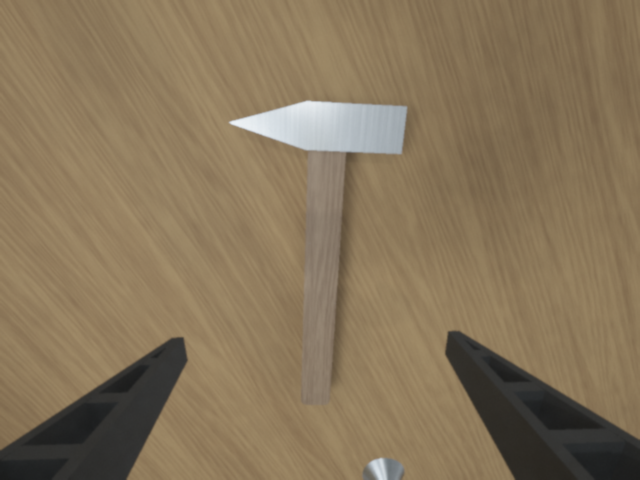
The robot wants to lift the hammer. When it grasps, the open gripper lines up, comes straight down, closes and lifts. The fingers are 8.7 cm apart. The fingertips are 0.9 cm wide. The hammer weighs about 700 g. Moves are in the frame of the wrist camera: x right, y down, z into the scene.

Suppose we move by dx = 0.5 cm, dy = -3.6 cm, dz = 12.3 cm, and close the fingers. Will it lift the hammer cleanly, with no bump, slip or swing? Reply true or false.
false

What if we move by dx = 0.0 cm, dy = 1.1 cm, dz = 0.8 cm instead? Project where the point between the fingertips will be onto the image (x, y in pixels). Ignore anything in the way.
(317, 369)

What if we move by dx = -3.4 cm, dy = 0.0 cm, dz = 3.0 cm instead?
(240, 321)
